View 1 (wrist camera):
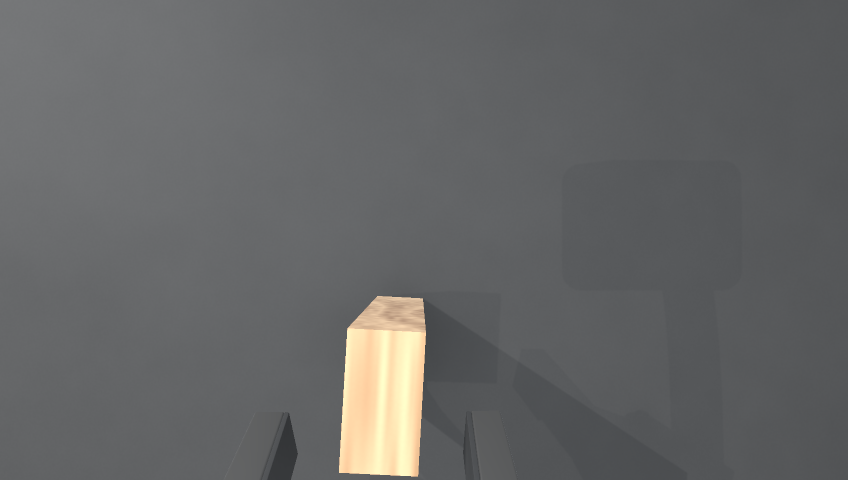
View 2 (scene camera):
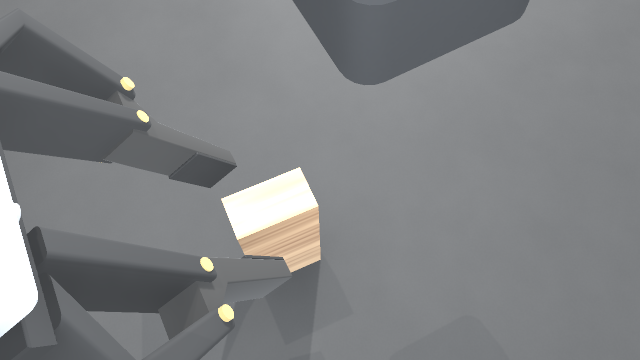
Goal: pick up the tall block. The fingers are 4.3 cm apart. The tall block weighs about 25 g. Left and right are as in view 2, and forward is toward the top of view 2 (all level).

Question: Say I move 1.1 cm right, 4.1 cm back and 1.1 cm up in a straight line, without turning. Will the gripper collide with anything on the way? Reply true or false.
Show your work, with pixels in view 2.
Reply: Path of the gripper's tip: (244, 220) to (263, 321)
Height above the table: 6.1 cm to 7.2 cm
After 1.5 cm, a finger hits the tall block at (224, 206).
Answer: true
